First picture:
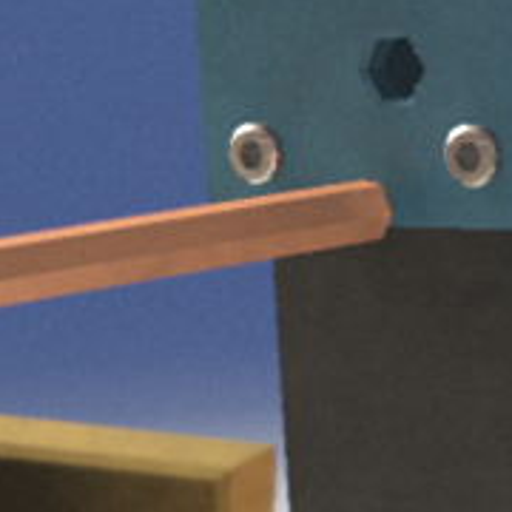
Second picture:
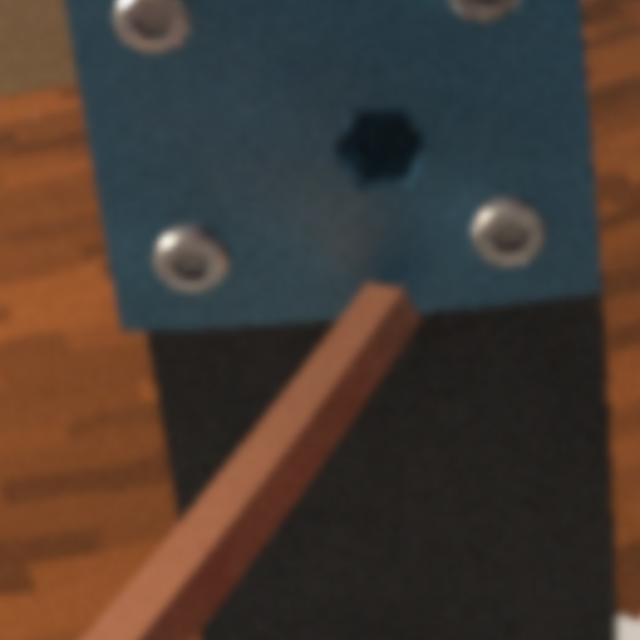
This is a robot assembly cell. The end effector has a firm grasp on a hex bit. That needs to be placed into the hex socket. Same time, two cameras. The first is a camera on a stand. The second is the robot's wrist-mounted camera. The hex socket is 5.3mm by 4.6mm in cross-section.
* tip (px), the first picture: (375, 209)
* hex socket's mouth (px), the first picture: (391, 69)
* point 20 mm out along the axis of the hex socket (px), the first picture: (229, 100)
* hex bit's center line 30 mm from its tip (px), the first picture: (26, 267)
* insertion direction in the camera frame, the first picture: [0.53, -0.06, 0.85]
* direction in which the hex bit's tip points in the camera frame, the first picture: [0.77, -0.07, 0.64]
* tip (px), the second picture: (387, 311)
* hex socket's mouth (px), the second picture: (381, 149)
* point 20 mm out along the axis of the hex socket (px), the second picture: (367, 309)
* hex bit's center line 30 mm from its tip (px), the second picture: (164, 606)
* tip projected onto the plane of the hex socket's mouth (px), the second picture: (388, 293)
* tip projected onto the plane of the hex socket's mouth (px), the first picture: (393, 204)
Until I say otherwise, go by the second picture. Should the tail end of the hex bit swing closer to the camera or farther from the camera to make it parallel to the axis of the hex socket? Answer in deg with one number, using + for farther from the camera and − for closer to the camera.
-3
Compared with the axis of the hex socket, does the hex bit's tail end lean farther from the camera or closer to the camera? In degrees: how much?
farther, 3°
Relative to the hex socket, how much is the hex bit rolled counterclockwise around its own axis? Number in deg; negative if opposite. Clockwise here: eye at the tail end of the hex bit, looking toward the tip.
-5
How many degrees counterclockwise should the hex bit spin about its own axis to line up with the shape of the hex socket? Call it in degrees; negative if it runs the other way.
5
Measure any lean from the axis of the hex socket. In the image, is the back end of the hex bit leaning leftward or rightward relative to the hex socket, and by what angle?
Leftward, 18°
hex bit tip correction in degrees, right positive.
-18
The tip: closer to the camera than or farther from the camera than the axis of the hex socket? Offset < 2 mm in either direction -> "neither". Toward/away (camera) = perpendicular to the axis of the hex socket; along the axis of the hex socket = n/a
farther
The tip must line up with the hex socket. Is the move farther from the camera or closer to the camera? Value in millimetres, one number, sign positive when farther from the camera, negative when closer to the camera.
-10.2
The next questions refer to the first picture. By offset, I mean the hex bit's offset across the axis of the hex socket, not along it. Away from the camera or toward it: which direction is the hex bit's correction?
Toward the camera.
